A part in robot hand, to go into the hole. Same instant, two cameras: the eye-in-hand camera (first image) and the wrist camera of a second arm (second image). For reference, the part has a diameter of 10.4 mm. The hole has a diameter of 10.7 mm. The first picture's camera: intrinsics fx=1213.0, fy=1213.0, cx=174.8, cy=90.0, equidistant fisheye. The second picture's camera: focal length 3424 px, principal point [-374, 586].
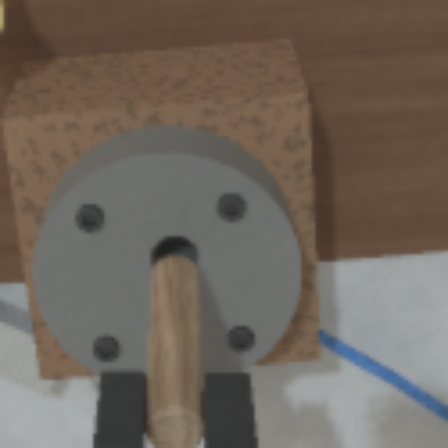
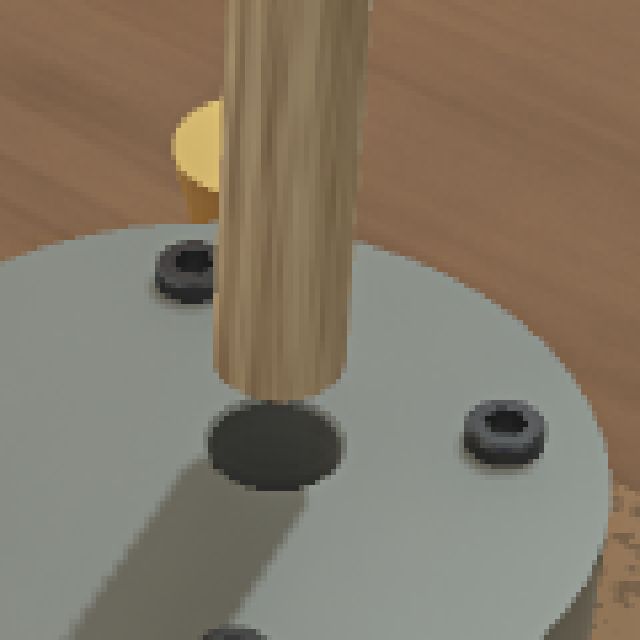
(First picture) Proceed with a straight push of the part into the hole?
Yes. It's lined up and straight, so guide it straight in.
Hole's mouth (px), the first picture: [175, 258]
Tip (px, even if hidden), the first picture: [175, 274]
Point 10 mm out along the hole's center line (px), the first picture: [175, 278]
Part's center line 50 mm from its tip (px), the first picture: [175, 394]
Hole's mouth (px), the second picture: [274, 443]
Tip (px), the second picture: [278, 367]
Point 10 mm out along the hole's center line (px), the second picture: [279, 348]
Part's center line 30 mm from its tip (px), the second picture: [295, 56]
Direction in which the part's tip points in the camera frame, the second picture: [0.09, 0.71, 0.69]
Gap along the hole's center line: 8 mm
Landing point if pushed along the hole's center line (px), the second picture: [274, 443]
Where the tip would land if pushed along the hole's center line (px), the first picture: [175, 258]

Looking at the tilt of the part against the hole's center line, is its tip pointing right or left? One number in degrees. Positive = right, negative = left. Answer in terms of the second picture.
0.0
